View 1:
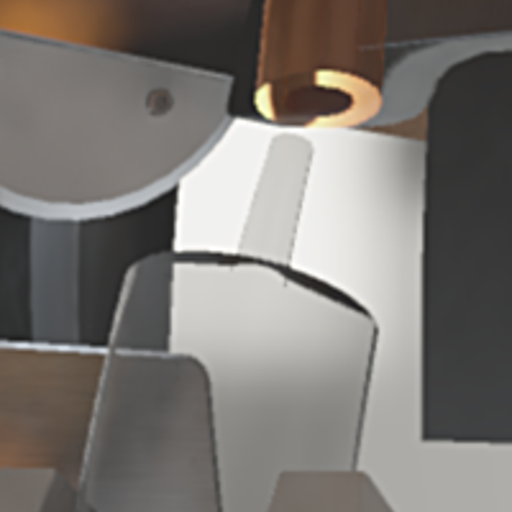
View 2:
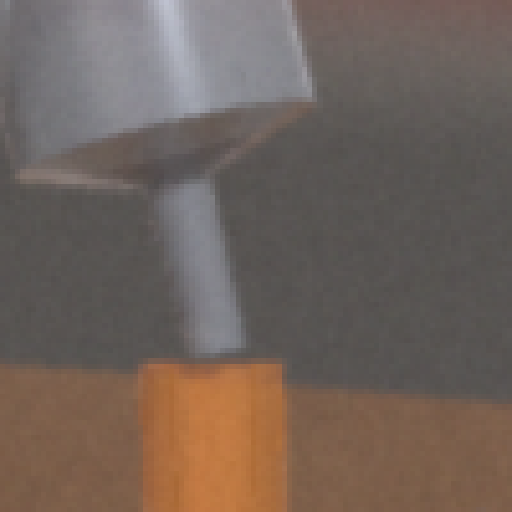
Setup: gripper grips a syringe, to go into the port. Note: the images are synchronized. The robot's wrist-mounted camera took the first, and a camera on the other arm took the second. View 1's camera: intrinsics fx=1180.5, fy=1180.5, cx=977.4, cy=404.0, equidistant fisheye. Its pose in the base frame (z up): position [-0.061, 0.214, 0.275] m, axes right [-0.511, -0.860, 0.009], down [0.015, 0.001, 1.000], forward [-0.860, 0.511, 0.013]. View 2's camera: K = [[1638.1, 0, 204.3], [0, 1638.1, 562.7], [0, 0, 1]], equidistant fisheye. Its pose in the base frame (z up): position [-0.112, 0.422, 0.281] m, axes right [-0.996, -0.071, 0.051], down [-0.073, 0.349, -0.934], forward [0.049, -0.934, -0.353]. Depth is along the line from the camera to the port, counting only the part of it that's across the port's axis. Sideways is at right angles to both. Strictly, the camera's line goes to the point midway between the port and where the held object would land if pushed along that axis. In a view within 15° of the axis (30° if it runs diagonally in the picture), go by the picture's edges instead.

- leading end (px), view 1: (292, 144)
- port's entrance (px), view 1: (318, 101)
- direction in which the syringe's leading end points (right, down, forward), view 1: [-0.02, -0.94, 0.34]
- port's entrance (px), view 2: (211, 365)
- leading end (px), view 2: (218, 352)
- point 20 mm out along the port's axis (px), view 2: (206, 100)
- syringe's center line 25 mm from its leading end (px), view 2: (134, 16)
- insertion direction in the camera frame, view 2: [0.02, 0.99, 0.15]
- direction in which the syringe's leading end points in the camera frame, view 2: [0.24, 0.96, 0.14]
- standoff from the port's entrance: 1 mm
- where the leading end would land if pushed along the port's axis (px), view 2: (218, 367)
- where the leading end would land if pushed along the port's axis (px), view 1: (293, 133)
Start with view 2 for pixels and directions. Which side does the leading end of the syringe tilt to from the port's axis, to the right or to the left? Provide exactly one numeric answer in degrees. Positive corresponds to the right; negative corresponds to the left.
13
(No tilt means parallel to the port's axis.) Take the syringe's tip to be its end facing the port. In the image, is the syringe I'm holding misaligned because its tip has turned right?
Yes
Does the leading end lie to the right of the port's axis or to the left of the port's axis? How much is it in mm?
right, 1 mm
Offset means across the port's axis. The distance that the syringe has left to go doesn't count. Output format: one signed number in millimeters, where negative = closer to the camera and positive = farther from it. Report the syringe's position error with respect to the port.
-6
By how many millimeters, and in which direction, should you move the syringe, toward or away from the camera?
6 mm away from the camera
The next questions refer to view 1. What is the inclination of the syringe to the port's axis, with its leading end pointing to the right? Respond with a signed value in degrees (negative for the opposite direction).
12
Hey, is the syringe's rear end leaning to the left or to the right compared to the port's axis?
left
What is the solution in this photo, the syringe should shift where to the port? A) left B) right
B
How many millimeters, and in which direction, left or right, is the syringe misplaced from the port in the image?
2 mm, left
